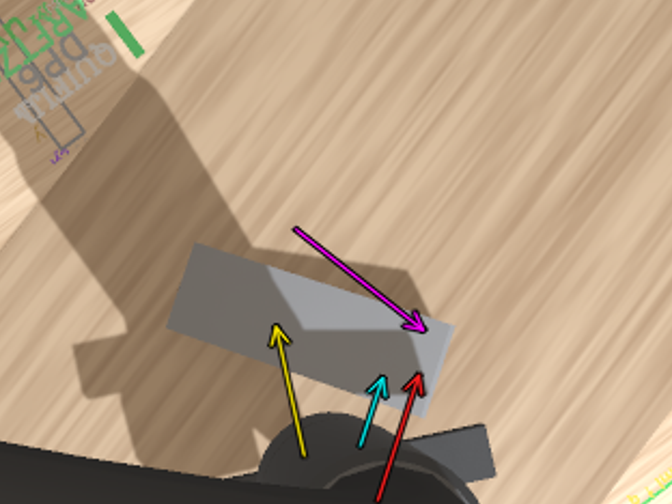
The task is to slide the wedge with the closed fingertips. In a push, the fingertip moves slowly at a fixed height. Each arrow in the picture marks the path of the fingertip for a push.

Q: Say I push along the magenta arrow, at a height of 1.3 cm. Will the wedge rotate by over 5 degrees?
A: Yes

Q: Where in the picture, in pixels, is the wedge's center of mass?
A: (338, 338)

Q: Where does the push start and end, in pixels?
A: From (295, 229) to (423, 329)
